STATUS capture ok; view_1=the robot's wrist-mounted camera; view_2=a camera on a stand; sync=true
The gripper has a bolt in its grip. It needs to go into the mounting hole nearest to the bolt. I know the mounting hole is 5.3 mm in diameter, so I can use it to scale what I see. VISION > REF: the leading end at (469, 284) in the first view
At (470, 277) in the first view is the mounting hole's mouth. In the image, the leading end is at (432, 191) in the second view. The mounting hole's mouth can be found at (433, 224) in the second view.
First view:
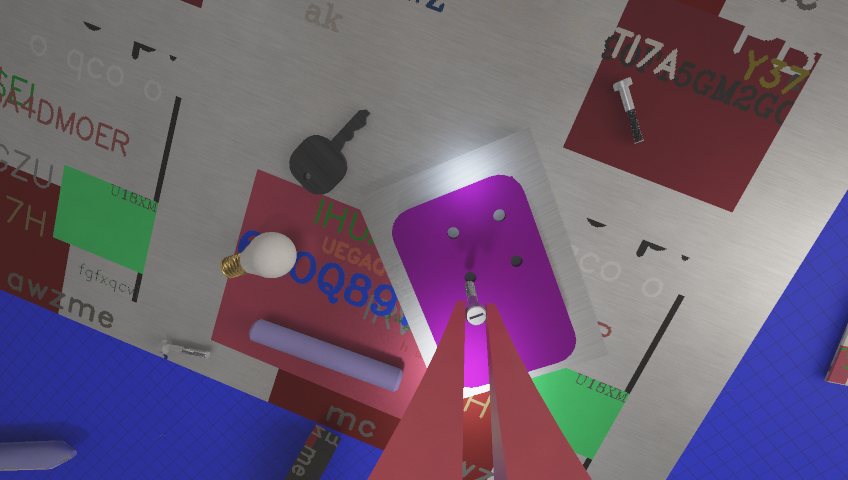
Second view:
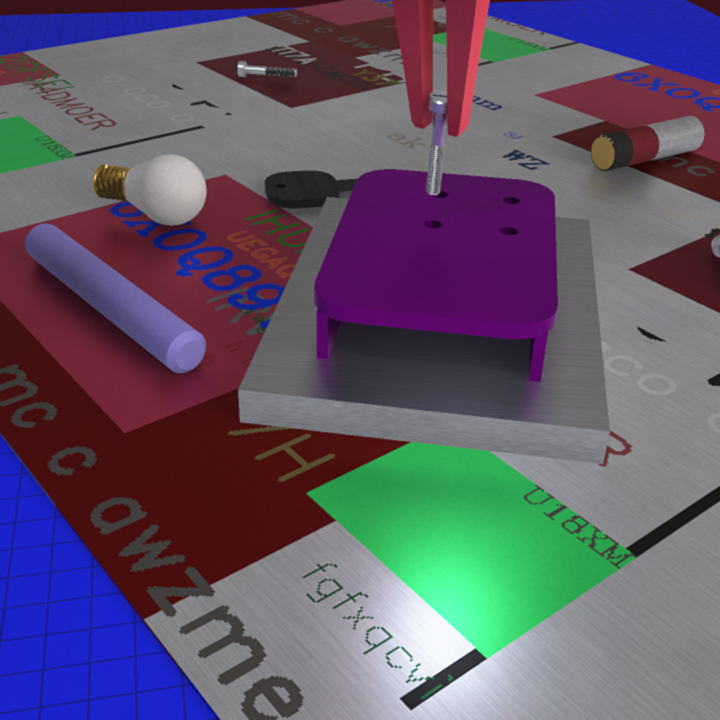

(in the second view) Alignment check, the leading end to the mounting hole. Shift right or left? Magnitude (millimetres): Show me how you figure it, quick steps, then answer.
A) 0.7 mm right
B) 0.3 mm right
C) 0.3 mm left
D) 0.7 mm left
Leading end at (432, 191), mounting hole at (433, 224)
Gap along the axis ≈ 10.2 mm
Pushed straight in, it lands at (430, 224)
Its miss has a component of 2.5 px left
Scale that way ≈ 3.49 px/mm
Offset = 2.5 / 3.49 = 0.7 mm
Answer: A

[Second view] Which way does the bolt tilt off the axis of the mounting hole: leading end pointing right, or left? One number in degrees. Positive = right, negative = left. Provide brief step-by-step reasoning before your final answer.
Leading end at (432, 191)
20 mm back along its center line: (439, 126)
If it were straight, that would be at (437, 122)
The difference has a component of 2.1 px right
At about 3.73 px/mm, that's 2.1 / 3.73 = 0.6 mm
Its back end leans asin(0.6 / 20) = 2° that way, so its leading end points left
Answer: -2

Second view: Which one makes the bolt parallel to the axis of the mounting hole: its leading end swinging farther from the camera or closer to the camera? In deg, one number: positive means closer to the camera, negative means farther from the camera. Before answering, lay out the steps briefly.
If it were straight, the bolt would be seen about 67° from end-on
It's seen about 59° from end-on
Its back end leans 67 - 59 = 8° closer to the camera, so its leading end points farther from the camera
Answer: 8

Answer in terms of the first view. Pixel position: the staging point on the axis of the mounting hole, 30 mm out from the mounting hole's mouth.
(471, 298)

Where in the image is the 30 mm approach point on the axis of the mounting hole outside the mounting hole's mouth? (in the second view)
(440, 123)

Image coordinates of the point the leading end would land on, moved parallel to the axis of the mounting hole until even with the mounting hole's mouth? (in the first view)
(469, 278)

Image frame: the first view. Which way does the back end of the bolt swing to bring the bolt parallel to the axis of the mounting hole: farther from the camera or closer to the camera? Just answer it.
Closer
